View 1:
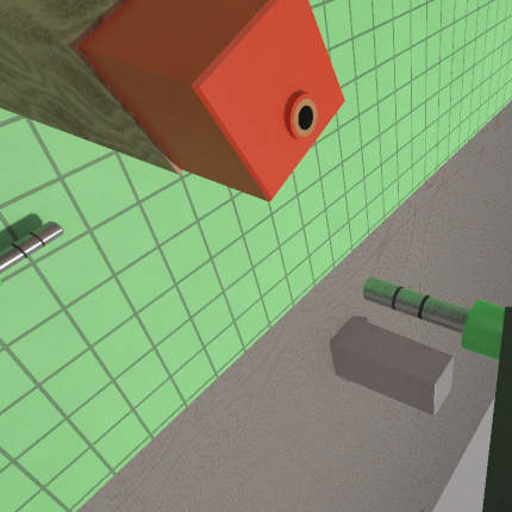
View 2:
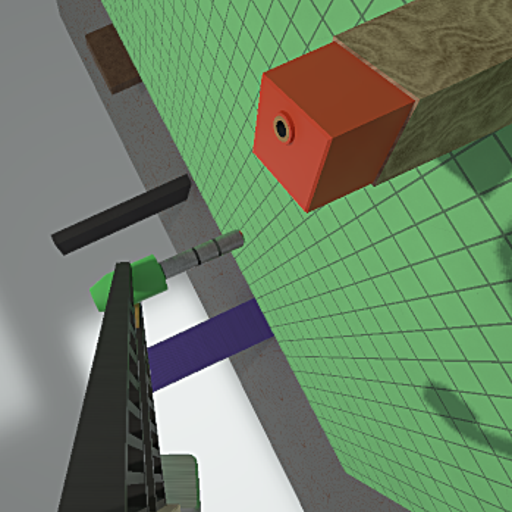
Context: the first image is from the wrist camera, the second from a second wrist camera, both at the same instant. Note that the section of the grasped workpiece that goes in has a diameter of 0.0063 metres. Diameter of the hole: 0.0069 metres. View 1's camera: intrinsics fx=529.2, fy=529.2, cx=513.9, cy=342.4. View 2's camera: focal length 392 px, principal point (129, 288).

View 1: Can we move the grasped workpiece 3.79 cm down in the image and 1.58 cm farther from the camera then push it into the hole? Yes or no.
No. That move goes the wrong way. Shift the grasped workpiece 3.79 cm up in the image and 1.58 cm farther from the camera. Then slide it straight in.
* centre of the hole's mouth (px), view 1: (305, 117)
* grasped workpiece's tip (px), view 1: (366, 287)
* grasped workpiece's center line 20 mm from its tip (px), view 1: (436, 311)
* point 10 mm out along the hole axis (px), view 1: (335, 127)
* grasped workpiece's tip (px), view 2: (241, 236)
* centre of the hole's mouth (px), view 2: (281, 129)
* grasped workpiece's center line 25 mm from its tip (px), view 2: (173, 266)
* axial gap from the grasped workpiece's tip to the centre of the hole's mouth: 4.17 cm
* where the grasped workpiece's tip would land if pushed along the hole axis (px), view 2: (351, 186)
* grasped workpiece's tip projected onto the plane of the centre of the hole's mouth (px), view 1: (233, 235)

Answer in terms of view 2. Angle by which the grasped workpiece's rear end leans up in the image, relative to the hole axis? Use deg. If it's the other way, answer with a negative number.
1
